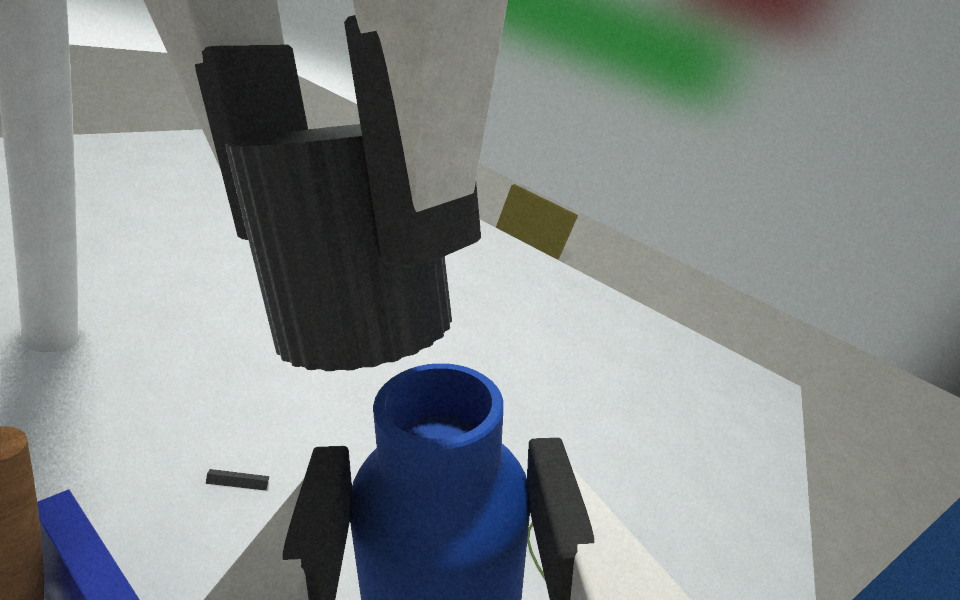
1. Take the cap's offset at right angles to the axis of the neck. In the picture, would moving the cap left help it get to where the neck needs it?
No

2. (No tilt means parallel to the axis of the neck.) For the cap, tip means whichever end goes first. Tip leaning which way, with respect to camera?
Toward the camera.

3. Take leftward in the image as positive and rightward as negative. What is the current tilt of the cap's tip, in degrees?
-5°

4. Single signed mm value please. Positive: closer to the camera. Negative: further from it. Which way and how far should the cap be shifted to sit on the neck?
2.3

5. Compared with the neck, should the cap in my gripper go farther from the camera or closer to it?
It should go closer to the camera.

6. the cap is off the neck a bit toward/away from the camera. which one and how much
away, 2.3 mm
